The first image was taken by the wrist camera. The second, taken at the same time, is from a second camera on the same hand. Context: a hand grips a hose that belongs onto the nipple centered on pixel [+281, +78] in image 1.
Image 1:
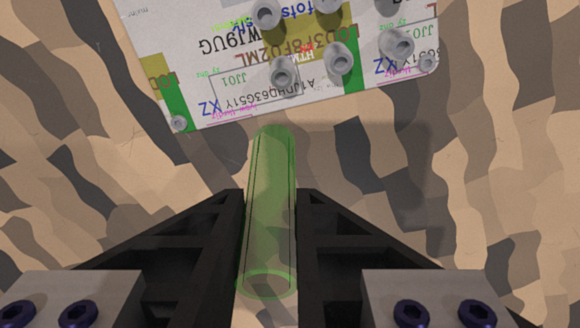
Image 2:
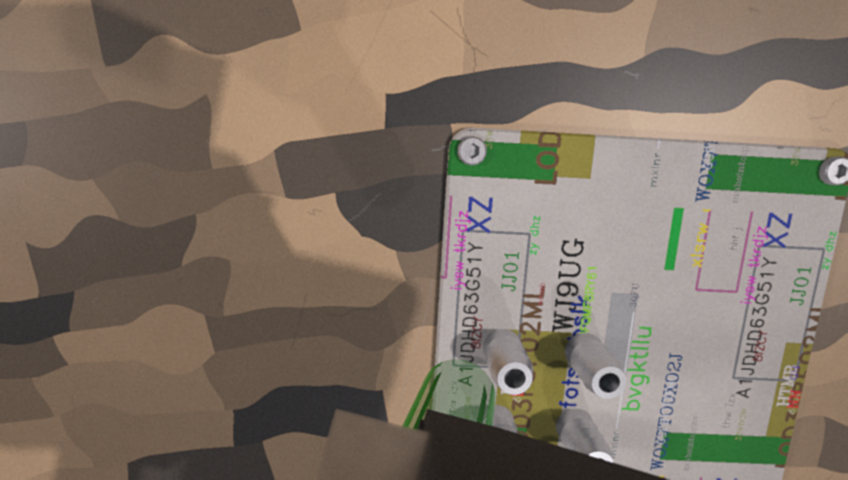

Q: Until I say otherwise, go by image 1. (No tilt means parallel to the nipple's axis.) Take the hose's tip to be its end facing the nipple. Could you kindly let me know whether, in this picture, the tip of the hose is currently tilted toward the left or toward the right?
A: The tip is tilted toward the left.
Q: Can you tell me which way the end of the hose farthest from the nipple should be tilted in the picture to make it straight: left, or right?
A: Left
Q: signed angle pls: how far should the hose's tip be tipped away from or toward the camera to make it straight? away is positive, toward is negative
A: +12.9°
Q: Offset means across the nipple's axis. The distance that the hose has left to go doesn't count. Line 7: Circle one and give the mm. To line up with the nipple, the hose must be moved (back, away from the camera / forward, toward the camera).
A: Forward, toward the camera, 16.2 mm
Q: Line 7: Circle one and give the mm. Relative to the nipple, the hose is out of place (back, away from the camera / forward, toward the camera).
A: Back, away from the camera, 16.2 mm
